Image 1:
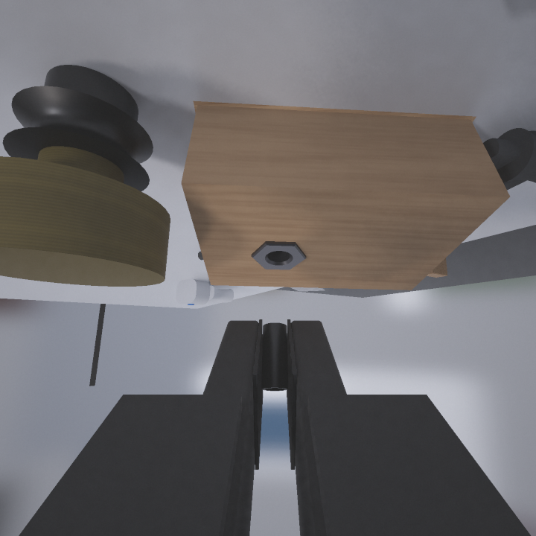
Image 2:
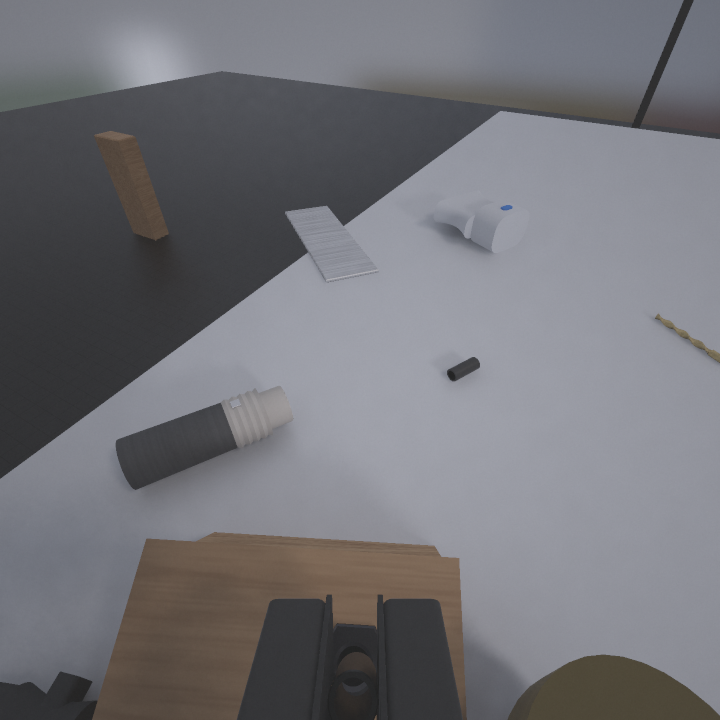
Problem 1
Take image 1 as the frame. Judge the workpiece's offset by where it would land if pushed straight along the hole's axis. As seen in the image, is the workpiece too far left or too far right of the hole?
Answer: Too far left
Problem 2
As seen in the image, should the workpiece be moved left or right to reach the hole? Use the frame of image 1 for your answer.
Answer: Right
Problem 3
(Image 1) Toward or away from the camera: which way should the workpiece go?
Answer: Toward the camera
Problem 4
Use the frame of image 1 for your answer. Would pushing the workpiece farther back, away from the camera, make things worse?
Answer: Yes
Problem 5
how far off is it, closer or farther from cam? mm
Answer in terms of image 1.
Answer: farther, 1.6 mm
